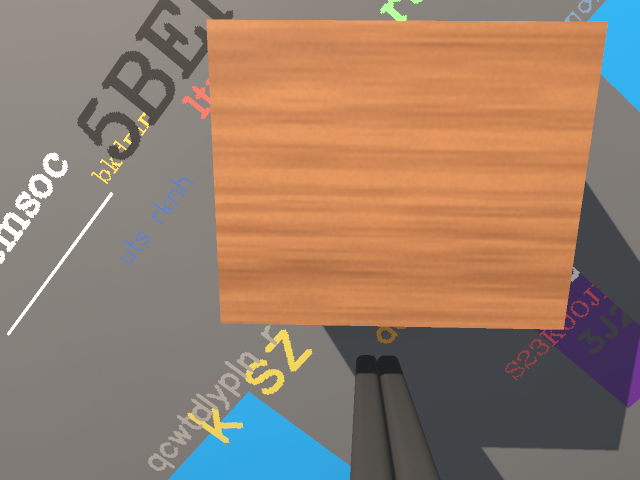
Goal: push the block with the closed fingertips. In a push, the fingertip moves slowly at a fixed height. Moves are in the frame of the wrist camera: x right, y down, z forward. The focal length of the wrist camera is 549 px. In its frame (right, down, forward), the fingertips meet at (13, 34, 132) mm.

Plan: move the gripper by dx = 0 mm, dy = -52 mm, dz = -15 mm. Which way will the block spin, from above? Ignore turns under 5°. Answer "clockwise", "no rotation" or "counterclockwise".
no rotation
